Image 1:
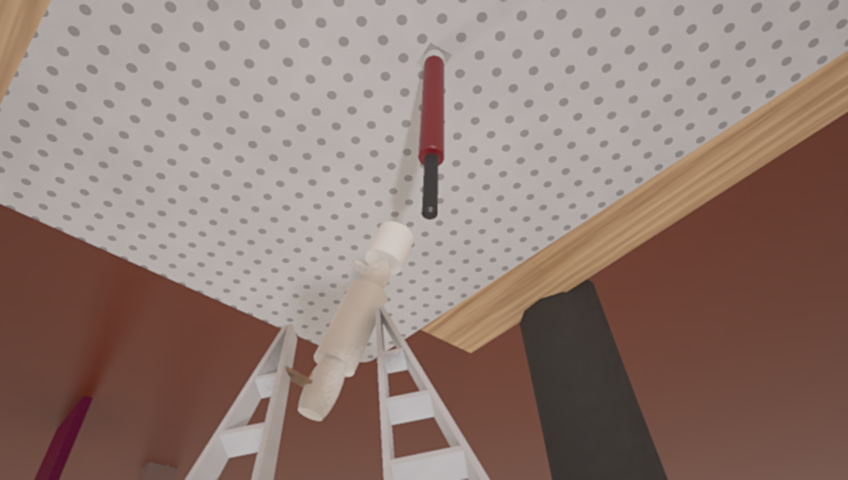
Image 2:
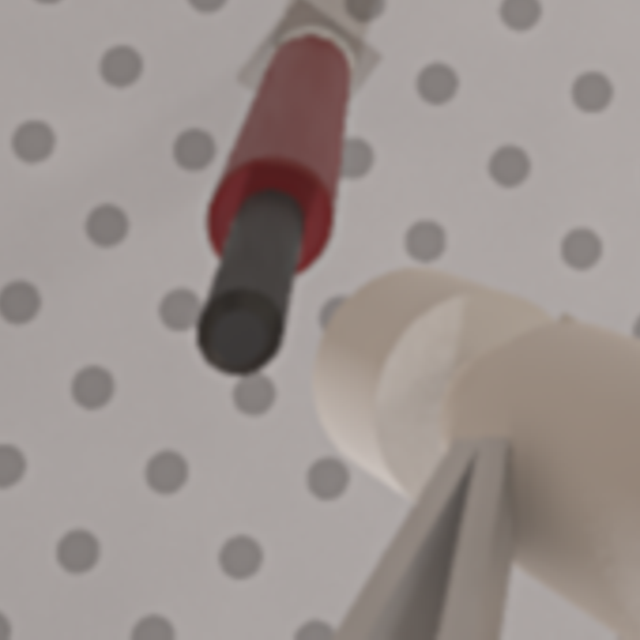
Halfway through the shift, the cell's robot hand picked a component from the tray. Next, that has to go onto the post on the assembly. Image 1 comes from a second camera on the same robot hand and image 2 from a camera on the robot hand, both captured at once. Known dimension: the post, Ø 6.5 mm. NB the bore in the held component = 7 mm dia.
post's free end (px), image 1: (429, 215)
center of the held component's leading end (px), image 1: (396, 233)
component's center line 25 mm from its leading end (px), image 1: (372, 285)
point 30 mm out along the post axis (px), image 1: (428, 270)
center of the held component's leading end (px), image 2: (409, 368)
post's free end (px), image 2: (239, 337)
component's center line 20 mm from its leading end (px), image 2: (513, 419)
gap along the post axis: 10 mm
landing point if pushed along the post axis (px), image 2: (408, 330)
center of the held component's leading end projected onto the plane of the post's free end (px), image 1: (398, 216)

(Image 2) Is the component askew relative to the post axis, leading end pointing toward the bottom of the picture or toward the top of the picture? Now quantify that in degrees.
down, 6°

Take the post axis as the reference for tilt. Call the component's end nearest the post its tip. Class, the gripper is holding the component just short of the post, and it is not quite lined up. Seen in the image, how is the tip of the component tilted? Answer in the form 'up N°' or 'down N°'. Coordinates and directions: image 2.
down 6°

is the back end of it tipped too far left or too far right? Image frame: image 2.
right

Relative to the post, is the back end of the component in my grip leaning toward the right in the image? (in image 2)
Yes

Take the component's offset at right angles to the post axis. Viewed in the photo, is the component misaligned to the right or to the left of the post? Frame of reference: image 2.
Right

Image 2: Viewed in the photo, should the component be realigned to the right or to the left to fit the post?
Left

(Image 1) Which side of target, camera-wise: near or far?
Far.
